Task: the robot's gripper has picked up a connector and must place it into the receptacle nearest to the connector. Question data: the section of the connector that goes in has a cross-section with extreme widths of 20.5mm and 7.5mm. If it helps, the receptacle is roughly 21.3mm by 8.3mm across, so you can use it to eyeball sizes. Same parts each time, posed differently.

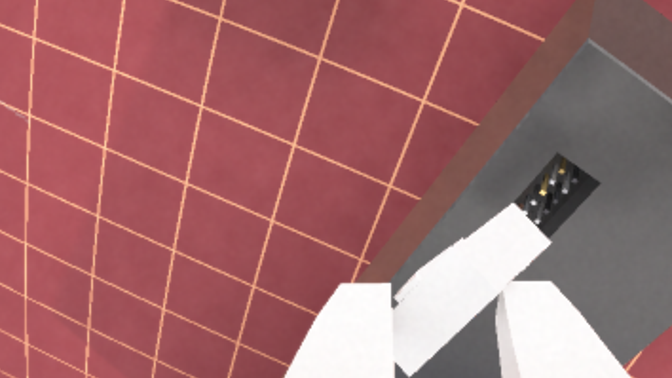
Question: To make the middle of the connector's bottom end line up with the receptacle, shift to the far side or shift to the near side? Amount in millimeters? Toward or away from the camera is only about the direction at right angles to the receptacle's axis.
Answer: Near side, 0.8 mm
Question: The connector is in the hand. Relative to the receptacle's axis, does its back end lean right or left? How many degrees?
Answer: Left, 20°
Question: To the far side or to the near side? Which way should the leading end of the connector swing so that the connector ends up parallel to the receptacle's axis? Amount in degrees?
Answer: Near side, 5°
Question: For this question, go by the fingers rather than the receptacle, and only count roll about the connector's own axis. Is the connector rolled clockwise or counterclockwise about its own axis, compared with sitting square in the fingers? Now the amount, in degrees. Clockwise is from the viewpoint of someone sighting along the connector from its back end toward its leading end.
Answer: Clockwise, 35°
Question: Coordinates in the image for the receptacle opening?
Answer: (538, 212)

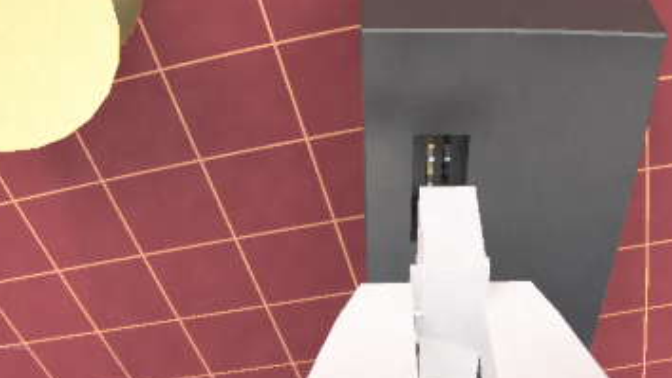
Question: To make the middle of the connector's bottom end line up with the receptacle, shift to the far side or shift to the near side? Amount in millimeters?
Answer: 0.0 mm
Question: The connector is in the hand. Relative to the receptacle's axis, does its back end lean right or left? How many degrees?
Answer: 0°
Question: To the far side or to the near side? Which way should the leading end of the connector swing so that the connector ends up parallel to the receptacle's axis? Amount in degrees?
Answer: 0°
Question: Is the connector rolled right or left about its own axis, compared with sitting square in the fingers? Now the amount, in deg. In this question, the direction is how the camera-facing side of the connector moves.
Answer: 0°
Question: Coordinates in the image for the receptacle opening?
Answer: (438, 191)

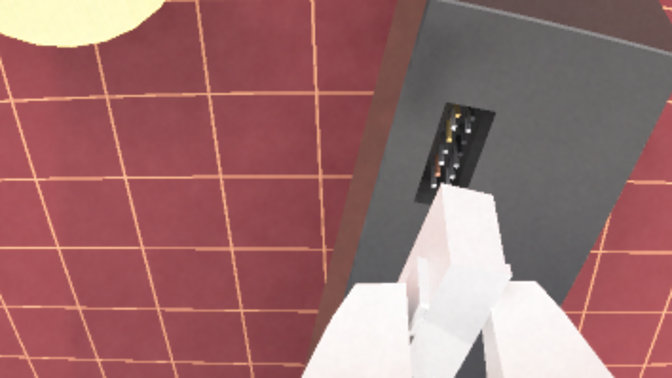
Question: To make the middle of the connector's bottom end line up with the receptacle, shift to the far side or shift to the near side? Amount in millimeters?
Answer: Far side, 2.7 mm
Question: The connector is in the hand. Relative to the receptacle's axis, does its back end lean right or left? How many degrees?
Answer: Right, 1°
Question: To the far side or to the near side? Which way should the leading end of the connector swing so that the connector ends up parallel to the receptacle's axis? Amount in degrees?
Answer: Near side, 1°
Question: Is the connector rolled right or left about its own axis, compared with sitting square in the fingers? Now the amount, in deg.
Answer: Right, 17°
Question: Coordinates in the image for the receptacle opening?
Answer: (453, 158)

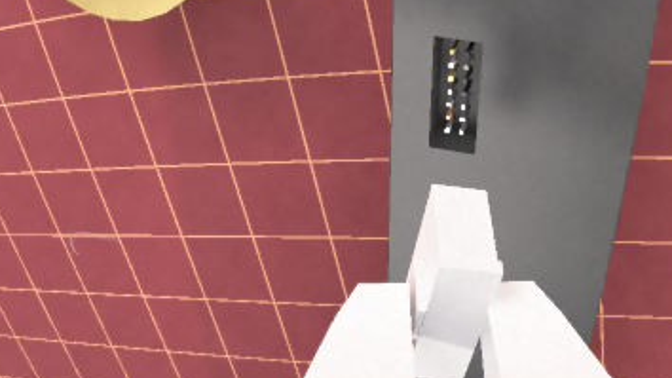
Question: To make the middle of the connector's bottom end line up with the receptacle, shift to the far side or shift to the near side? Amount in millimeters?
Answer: Near side, 5.1 mm
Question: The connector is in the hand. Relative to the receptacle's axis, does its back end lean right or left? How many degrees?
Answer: Right, 19°
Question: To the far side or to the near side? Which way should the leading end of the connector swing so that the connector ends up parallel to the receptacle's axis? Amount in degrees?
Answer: Far side, 1°
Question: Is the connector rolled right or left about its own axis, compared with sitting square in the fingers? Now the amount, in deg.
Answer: Right, 10°
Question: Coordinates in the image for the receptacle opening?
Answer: (455, 97)
